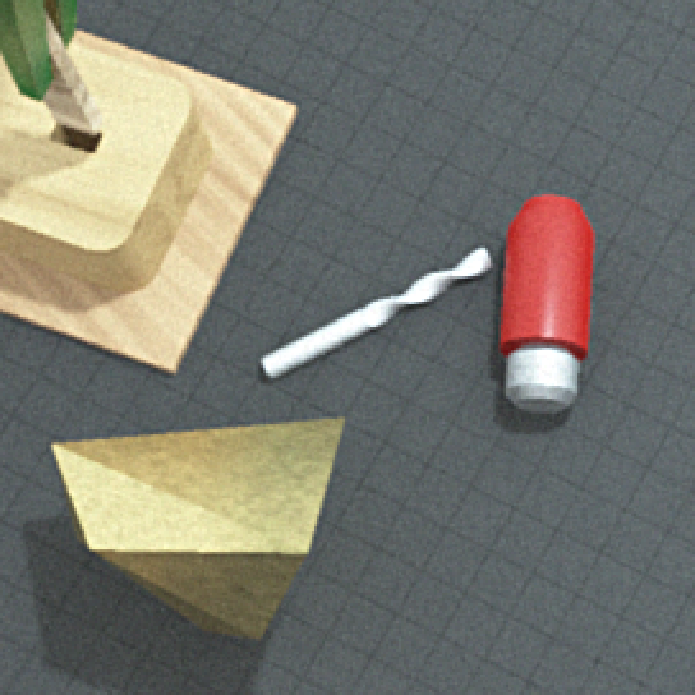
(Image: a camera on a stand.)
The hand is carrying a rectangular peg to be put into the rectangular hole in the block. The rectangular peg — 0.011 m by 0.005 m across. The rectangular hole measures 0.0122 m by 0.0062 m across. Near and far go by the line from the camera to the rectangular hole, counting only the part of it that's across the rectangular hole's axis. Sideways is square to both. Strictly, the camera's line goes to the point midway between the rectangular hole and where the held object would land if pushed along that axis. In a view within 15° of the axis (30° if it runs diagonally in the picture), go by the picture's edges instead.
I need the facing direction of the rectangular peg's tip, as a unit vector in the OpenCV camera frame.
[-0.02, 0.31, 0.95]
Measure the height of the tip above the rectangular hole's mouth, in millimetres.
11.5
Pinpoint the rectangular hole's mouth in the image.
(75, 135)
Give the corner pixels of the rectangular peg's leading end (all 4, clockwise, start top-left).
(62, 103), (104, 118), (96, 135), (54, 121)
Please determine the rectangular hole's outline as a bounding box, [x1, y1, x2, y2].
[47, 116, 103, 153]
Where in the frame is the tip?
(79, 119)
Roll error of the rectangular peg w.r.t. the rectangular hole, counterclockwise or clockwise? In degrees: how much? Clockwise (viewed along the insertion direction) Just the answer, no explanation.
0.7° counterclockwise
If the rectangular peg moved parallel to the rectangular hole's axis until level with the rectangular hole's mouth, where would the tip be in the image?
(90, 139)
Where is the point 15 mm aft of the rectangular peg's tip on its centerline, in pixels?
(63, 92)
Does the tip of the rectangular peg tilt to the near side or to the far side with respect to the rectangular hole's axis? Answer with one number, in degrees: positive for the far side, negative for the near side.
0.0
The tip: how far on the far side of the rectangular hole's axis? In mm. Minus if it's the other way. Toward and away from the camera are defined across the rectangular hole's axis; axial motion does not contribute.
-3.1
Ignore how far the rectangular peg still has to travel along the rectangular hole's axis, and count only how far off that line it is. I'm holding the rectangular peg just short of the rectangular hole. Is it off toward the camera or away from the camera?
It's off toward the camera.
